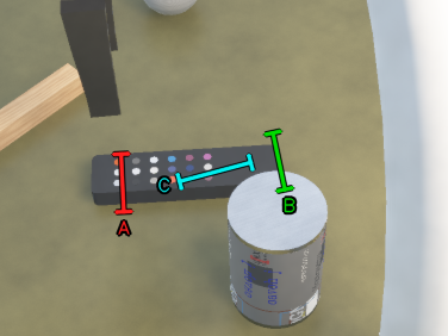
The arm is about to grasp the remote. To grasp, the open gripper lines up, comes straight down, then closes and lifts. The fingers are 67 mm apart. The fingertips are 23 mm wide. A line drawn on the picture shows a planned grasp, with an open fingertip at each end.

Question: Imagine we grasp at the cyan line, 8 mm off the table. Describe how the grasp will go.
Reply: A finger hits the remote on the way in.
